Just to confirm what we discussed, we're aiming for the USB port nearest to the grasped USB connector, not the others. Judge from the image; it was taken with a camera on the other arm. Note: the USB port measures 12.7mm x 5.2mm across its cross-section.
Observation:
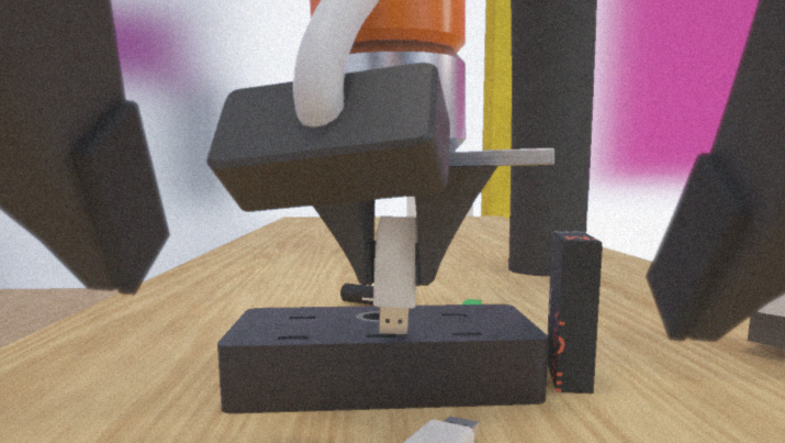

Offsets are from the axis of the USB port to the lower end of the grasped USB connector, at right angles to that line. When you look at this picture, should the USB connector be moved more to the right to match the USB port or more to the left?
left
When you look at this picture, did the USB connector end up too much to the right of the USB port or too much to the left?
right
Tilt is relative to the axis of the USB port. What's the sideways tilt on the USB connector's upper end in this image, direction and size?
Right, 3°
